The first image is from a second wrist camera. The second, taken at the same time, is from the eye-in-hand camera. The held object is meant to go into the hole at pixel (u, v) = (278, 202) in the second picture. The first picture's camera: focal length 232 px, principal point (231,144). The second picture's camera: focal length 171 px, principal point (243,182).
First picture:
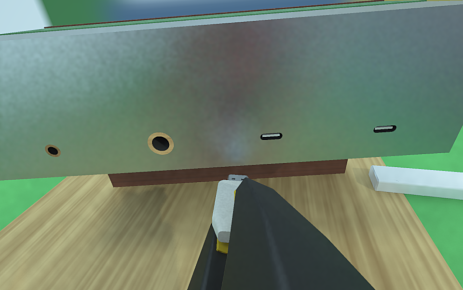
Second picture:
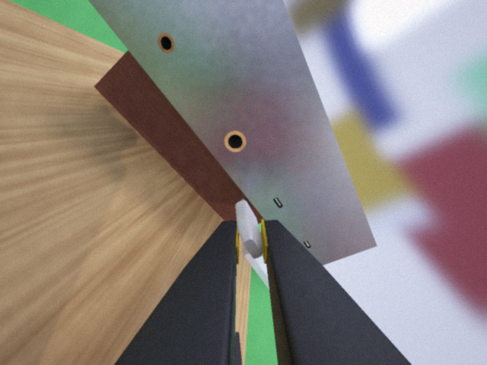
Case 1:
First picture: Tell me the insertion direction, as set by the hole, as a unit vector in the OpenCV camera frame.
[-0.01, -0.51, 0.86]
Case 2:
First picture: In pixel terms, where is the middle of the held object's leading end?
(238,177)
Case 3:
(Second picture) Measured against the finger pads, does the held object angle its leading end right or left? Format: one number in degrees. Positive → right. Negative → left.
-5
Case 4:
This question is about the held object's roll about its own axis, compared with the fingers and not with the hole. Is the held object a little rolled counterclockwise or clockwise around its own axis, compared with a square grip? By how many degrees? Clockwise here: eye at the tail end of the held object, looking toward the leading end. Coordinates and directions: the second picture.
Counterclockwise, 26°
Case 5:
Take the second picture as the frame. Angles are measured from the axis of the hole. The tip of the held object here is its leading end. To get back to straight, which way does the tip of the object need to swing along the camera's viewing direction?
Toward the camera
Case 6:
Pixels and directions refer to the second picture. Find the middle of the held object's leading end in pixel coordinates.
(244,204)
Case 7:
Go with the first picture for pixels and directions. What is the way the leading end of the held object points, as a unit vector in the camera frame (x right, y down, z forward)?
[0.05, -0.40, 0.91]
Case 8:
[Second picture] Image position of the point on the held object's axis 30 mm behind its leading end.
(252,246)
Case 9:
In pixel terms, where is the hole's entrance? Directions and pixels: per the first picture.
(271,136)
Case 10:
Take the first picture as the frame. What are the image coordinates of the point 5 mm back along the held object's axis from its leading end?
(237,184)
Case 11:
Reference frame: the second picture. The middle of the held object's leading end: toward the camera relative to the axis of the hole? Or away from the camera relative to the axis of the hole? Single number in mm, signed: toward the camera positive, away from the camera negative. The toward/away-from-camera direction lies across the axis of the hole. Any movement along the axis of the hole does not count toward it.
7
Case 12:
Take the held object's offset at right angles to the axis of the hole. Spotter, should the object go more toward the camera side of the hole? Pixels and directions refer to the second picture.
No
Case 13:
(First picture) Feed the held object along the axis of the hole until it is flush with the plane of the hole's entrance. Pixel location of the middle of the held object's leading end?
(237,168)
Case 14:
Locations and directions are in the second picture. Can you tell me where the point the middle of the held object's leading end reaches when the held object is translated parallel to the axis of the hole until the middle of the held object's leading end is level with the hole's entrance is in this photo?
(244,197)
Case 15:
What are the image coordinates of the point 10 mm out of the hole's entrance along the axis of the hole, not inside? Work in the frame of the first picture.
(275,150)
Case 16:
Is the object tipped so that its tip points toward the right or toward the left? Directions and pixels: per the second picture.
Its tip points toward the left.
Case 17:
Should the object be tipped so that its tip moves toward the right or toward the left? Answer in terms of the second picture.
Its tip should move toward the right.
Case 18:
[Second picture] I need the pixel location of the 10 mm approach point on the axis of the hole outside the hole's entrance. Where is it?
(281,214)
